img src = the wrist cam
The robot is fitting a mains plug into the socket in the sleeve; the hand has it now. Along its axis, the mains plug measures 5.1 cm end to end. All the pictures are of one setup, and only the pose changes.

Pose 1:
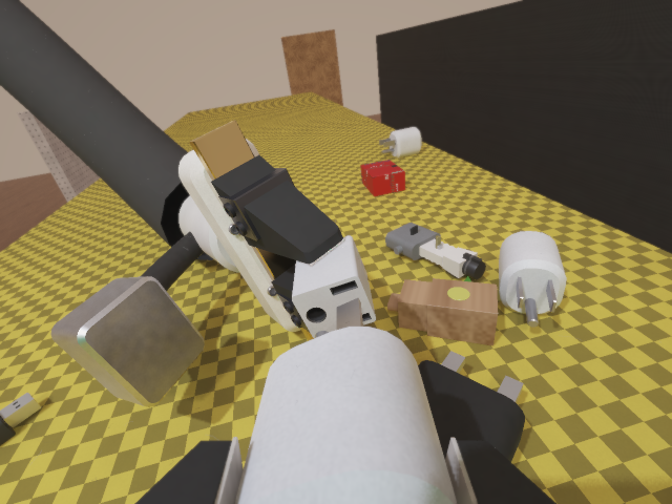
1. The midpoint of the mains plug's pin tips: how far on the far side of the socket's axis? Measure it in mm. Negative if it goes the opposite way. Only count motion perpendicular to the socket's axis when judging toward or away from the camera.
-1
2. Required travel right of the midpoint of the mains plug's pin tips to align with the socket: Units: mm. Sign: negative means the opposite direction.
-2
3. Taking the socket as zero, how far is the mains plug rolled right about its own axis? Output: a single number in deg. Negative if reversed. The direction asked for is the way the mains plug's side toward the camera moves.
-7
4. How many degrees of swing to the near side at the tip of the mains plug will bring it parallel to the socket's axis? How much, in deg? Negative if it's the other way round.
+6
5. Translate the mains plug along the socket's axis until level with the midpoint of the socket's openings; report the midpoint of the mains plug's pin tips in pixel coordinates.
[340, 307]

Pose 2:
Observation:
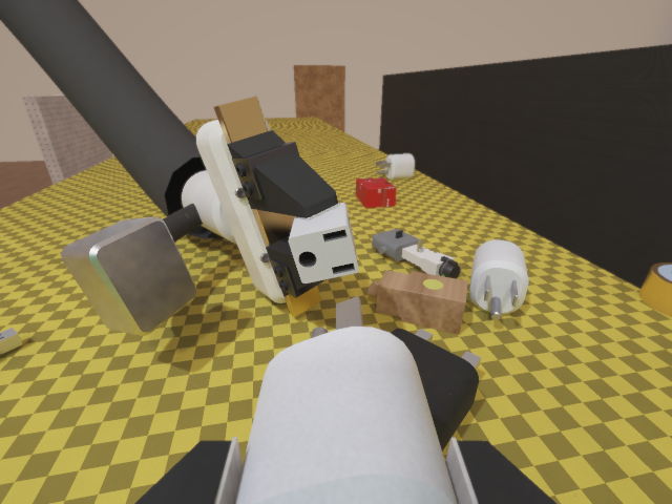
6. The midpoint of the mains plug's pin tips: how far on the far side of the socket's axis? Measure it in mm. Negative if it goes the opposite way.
+7
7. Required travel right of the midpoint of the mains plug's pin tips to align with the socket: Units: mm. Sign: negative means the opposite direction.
-4
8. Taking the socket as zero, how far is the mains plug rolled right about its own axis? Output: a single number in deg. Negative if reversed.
-10
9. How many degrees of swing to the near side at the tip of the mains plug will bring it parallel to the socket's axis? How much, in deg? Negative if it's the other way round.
0
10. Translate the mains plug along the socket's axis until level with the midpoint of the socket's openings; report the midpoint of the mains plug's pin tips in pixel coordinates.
[337, 272]

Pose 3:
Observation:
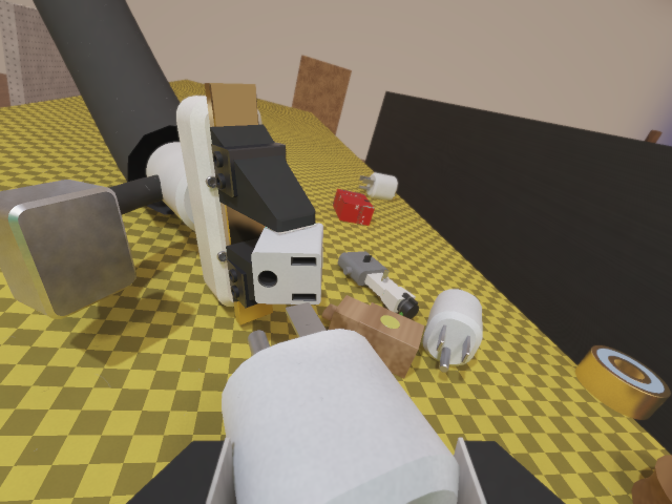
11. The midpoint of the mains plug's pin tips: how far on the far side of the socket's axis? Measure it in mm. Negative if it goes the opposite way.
+4
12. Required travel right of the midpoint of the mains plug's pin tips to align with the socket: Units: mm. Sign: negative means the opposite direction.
-1
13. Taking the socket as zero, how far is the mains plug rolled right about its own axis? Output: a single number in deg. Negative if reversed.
-1
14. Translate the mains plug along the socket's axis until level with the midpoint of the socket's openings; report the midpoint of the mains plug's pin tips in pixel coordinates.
[287, 291]

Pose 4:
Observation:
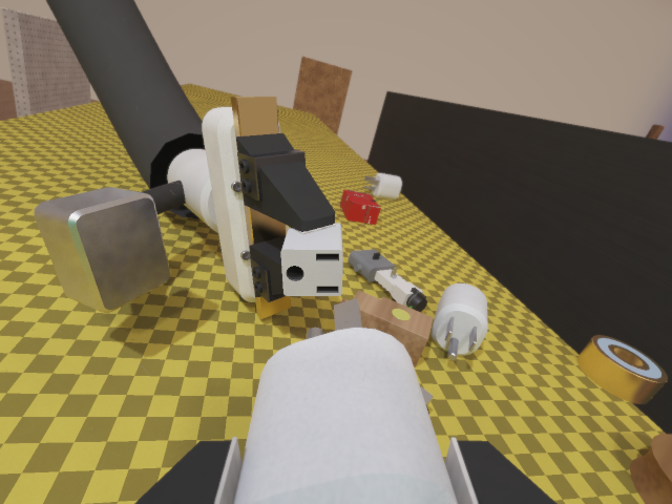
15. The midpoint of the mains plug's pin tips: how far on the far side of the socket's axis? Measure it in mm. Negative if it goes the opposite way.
+1
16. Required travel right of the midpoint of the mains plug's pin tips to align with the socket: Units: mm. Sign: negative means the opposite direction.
-8
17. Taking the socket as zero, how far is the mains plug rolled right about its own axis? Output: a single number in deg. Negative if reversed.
-20
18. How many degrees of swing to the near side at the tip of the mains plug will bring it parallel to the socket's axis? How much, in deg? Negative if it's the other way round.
+1
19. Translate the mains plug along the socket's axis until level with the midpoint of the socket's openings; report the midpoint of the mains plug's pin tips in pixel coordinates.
[335, 276]

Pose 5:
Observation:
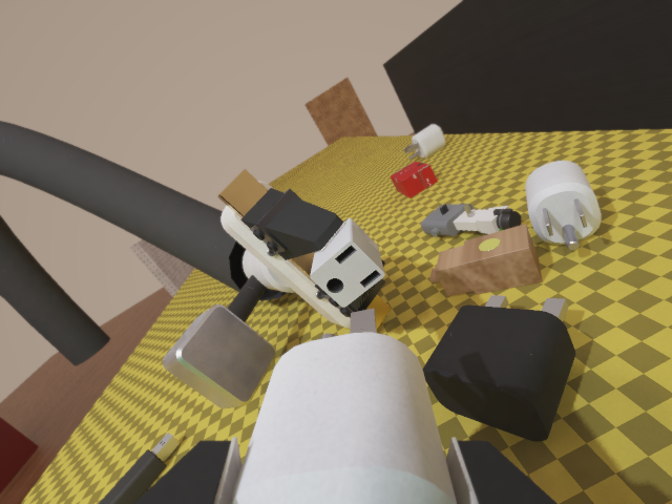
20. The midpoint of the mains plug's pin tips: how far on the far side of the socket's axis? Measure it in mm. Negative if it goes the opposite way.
+2
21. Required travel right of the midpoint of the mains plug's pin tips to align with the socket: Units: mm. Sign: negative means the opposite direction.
-1
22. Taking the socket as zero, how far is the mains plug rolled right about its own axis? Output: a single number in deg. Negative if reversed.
+28
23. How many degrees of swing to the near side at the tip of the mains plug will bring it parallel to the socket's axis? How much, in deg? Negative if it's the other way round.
+2
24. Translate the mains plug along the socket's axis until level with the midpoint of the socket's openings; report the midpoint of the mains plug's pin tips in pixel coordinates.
[348, 281]

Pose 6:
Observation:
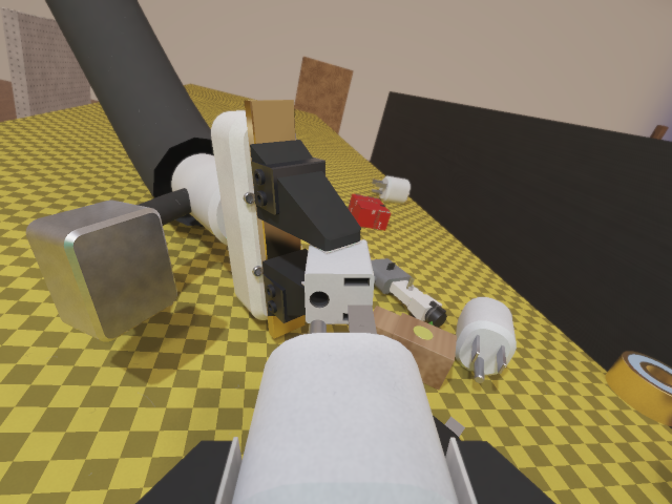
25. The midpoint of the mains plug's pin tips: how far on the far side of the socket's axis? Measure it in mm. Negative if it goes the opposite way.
0
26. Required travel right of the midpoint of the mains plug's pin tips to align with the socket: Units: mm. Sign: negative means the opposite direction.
0
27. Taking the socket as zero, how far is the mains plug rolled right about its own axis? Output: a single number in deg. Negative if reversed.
0
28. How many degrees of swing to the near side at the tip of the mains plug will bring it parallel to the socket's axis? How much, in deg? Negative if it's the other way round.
0
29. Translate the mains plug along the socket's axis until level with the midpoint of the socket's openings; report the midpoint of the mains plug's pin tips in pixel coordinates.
[338, 299]

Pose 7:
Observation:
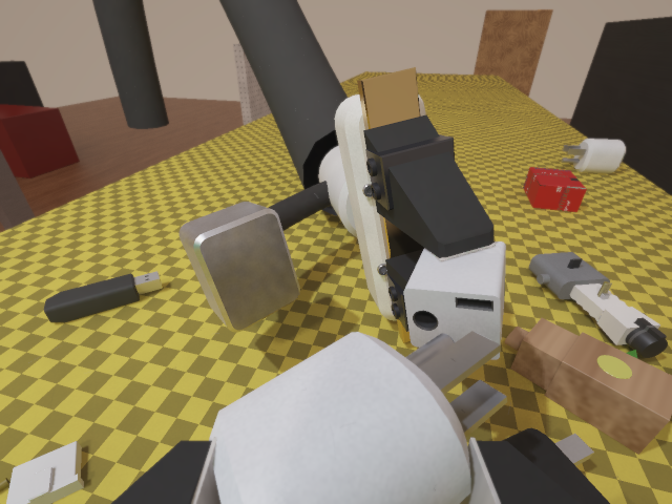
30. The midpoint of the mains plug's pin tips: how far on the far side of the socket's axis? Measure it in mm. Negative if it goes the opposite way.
0
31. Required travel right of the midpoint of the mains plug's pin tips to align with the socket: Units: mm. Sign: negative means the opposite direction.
-5
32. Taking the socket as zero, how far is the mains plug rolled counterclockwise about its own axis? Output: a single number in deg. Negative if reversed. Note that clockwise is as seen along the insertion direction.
+7
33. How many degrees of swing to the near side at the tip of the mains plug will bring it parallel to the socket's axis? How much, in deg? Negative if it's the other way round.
-8
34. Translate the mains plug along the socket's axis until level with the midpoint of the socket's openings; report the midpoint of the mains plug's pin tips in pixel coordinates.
[473, 331]

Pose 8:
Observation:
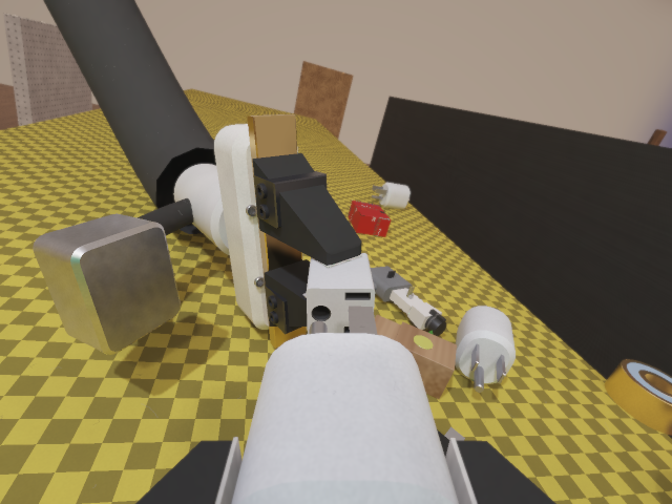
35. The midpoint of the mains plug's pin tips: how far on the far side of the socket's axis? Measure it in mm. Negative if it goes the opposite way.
-4
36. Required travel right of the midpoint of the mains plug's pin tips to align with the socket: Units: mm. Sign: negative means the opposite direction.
0
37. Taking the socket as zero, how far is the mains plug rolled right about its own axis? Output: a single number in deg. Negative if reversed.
0
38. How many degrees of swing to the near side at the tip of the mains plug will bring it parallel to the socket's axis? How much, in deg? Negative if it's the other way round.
0
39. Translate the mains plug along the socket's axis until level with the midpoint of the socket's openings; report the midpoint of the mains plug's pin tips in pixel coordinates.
[339, 302]
